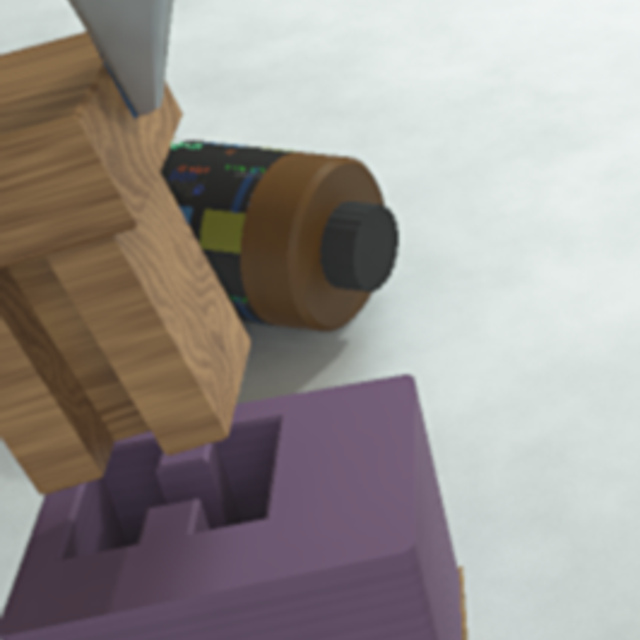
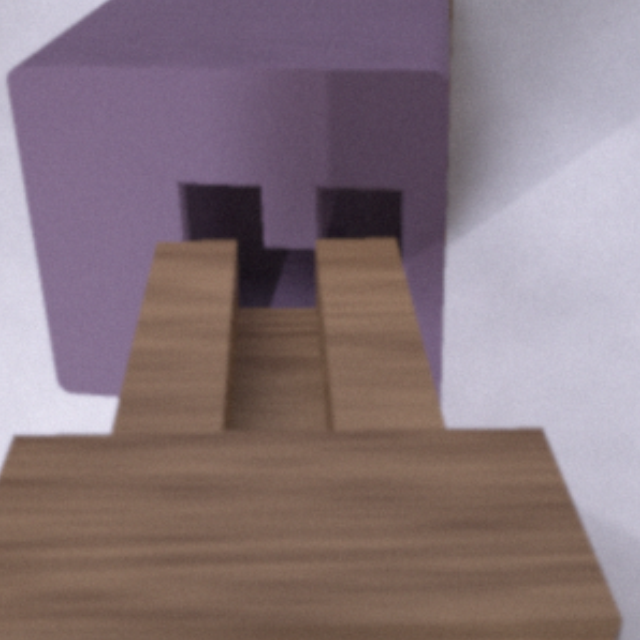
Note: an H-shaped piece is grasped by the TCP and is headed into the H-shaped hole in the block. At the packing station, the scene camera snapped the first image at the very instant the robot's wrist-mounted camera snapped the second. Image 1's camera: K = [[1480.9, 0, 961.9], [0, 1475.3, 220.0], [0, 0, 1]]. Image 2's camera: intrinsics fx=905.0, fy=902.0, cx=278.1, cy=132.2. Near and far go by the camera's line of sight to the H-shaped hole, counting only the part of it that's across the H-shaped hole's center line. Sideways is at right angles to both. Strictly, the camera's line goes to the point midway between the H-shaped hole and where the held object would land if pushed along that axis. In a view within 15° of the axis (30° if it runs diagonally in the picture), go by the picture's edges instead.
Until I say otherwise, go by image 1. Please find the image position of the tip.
(153, 417)

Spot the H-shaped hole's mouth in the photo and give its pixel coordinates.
(176, 482)

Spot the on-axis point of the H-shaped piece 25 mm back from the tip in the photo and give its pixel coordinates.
(102, 333)

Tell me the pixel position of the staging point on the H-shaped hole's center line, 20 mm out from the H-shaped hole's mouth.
(154, 415)

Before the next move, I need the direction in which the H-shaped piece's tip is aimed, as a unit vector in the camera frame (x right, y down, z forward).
[0.18, 0.84, 0.51]

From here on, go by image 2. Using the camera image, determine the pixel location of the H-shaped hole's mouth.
(294, 284)

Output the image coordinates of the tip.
(277, 337)

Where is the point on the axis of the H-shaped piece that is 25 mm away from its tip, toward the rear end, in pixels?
(278, 429)

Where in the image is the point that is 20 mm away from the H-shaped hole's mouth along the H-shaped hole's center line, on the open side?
(277, 342)

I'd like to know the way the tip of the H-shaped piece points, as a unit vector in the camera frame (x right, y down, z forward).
[-0.01, -0.37, 0.93]

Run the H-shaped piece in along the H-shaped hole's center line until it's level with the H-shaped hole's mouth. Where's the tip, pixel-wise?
(294, 279)

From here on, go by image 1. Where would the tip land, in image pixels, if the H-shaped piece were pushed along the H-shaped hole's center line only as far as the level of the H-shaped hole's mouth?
(176, 485)

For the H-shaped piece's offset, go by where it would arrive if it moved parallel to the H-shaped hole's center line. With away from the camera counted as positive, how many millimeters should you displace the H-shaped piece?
1.2 mm

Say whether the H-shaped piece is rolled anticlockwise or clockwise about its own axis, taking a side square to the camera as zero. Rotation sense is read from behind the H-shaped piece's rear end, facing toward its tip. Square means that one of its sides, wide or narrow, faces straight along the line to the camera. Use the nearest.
clockwise

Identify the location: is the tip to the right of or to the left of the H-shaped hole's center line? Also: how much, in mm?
0.3 mm left

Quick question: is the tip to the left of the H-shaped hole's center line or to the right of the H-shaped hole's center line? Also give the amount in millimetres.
0.3 mm left

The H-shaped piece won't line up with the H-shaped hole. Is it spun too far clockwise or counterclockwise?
It's spun 2.0° too far clockwise.

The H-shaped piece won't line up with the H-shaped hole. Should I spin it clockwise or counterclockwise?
Spin it 2.0° counterclockwise.

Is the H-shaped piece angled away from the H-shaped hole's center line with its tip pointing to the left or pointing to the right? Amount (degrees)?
10.0° right

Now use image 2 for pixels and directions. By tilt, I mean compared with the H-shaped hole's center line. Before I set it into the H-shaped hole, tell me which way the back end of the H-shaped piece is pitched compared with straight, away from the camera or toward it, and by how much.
Toward the camera by 3.4°

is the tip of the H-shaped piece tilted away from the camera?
yes
